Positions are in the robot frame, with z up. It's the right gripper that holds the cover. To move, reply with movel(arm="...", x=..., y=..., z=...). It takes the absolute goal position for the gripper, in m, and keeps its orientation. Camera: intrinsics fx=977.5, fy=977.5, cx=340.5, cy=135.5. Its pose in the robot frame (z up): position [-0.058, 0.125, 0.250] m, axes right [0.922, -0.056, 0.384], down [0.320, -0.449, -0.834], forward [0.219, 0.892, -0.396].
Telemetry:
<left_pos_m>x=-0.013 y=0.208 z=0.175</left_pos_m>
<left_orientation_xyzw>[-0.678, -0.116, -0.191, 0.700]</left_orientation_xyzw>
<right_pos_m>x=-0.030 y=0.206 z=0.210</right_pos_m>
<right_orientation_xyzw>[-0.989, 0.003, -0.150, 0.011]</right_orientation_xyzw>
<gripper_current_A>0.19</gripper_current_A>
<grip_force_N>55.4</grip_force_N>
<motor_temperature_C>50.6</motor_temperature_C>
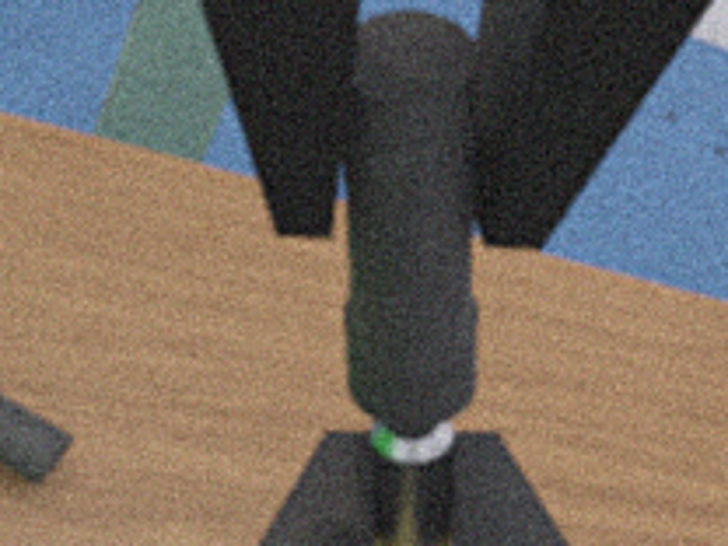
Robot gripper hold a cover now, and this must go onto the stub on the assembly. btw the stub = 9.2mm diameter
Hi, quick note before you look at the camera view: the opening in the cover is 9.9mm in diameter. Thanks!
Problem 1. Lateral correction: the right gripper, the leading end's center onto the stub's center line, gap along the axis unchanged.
movel(arm="right", x=-0.030, y=0.206, z=0.210)
